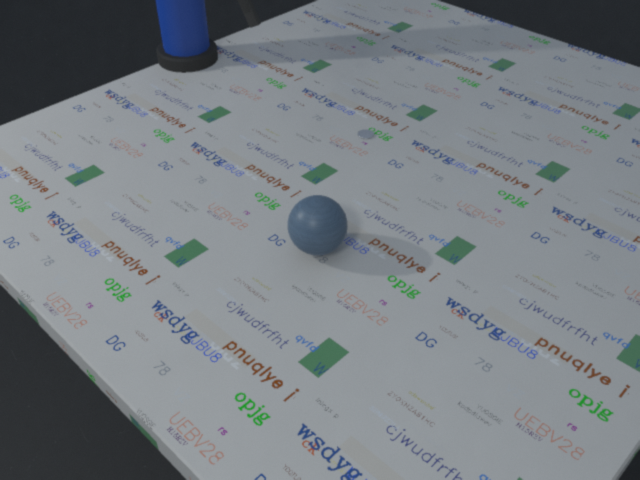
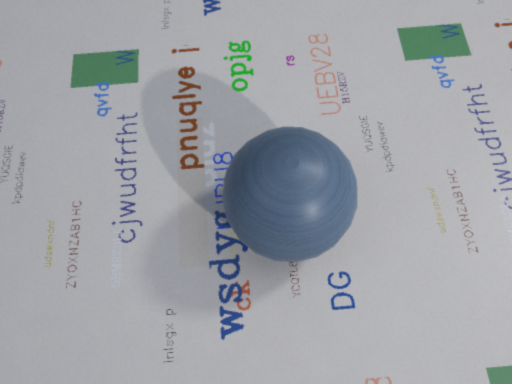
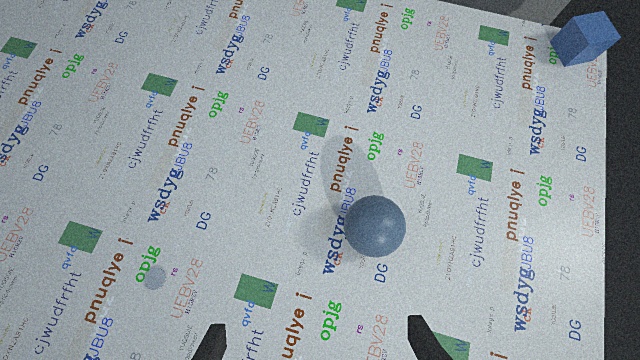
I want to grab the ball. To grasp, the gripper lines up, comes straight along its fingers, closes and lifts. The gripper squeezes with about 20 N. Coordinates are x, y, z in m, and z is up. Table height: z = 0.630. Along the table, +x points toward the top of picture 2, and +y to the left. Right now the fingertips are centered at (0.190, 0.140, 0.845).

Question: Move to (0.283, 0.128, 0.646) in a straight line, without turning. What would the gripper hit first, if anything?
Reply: The ball
